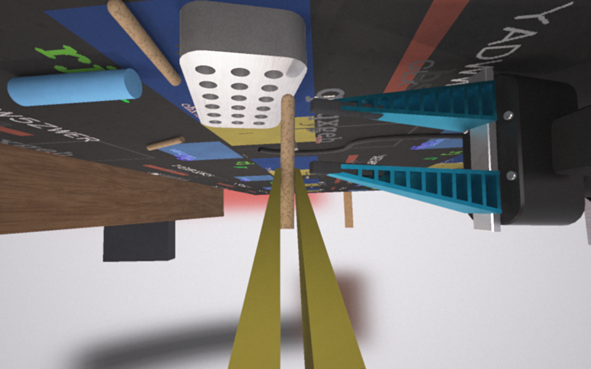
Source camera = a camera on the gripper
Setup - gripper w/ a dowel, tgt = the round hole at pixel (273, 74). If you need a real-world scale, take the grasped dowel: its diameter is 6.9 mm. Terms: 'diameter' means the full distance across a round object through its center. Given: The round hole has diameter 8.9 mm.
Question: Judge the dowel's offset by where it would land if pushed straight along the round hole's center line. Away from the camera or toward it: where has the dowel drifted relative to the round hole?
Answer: Away from it
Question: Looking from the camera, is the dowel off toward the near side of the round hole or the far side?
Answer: Far side
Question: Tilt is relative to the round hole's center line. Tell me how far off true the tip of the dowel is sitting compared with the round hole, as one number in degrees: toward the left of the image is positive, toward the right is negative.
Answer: -2°
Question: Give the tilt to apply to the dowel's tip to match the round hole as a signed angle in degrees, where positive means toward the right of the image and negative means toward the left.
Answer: -2°
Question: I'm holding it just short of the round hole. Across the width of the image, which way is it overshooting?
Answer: To the right.
